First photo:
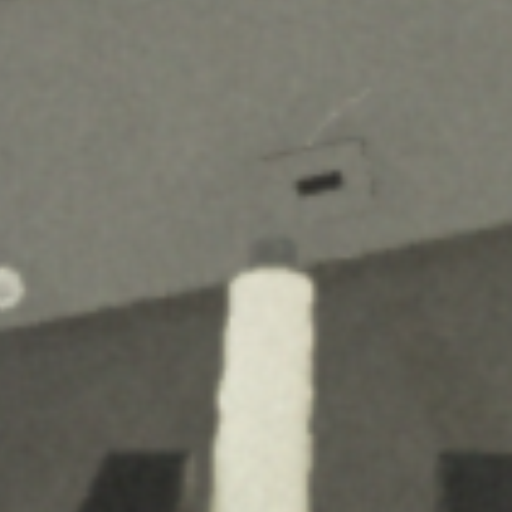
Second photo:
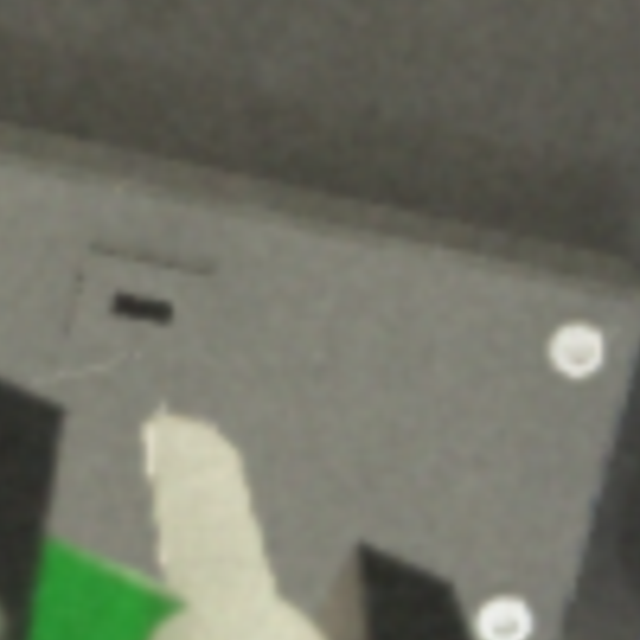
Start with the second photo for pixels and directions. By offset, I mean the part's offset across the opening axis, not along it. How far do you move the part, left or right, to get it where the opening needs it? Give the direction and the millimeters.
3.0 mm left
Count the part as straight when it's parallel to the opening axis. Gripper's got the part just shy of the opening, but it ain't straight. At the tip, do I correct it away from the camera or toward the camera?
Toward
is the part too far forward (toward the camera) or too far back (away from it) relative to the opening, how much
too far back, 2.8 mm
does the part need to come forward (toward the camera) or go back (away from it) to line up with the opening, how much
forward, 2.8 mm
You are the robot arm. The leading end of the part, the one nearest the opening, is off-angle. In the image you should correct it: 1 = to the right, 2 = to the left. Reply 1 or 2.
1
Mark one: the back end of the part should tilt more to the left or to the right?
left
